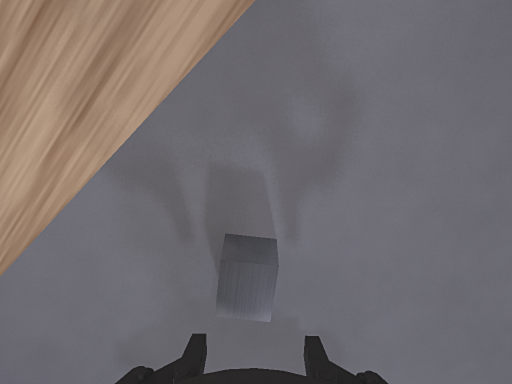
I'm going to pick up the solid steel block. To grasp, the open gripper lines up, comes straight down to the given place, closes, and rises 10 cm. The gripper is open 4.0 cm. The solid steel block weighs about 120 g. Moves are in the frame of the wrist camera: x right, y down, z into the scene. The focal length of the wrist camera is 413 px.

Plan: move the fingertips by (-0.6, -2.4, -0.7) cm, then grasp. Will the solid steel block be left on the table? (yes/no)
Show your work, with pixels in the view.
Open fingertips: (189, 290) and (290, 292)
Their height above the table: 2.8 cm
Way in: clear.
Between the pads: nothing. They close 0.3 cm short of it.
Answer: yes
